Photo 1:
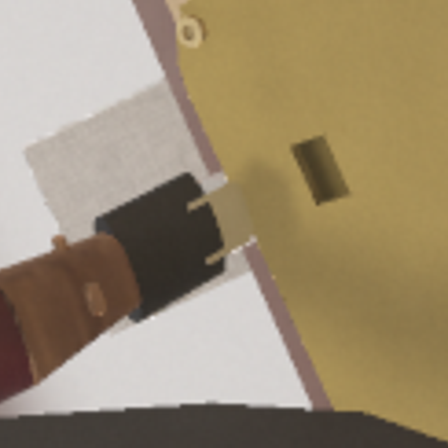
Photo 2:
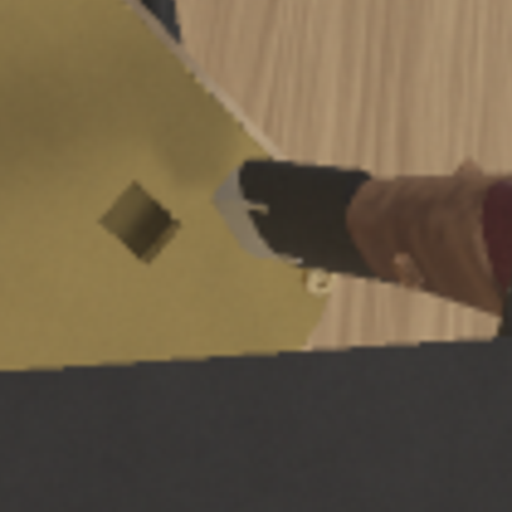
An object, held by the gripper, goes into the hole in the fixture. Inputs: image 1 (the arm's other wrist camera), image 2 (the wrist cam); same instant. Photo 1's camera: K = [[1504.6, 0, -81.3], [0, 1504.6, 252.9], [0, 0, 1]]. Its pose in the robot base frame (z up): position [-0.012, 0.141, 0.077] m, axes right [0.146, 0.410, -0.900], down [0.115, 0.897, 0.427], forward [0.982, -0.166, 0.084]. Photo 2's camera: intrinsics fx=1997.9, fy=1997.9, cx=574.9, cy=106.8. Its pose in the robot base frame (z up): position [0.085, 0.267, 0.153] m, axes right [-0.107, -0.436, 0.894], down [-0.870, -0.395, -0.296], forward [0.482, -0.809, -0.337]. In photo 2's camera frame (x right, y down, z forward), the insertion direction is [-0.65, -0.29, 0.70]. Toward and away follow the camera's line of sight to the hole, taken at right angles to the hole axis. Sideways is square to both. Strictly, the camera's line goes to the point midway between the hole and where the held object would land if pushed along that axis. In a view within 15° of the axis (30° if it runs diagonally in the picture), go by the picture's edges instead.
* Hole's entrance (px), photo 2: [141, 223]

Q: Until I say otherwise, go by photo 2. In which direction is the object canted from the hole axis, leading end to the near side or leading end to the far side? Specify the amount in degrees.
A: 3.0° to the near side
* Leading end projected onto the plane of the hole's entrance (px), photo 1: [276, 178]
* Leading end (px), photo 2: [237, 207]
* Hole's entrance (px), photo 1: [320, 170]
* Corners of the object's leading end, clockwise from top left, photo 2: [234, 168], [264, 215], [240, 245], [209, 198]

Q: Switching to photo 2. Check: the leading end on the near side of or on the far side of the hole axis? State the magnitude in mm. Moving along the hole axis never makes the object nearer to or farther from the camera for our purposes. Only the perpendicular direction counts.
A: 1.7 mm to the far side
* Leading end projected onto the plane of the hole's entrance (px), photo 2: [188, 177]
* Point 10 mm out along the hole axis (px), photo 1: [276, 200]

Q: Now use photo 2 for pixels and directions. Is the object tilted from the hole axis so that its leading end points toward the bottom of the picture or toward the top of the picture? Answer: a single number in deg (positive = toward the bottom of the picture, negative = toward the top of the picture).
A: +16.1

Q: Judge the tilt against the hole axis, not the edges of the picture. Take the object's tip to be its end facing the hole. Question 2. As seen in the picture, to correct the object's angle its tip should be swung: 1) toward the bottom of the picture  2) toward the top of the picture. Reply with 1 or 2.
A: 2
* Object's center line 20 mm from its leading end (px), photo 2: [391, 229]
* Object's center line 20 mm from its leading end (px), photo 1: [108, 275]

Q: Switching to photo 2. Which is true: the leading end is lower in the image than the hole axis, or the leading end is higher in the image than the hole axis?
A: Higher
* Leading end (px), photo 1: [236, 205]
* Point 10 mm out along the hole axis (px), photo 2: [193, 258]
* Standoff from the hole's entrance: 9.1 mm

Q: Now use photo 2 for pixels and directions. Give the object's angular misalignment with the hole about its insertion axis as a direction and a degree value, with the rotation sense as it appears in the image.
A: clockwise 11.0 deg

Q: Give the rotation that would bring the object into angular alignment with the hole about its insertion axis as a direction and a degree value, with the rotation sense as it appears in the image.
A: anticlockwise 11.0 deg
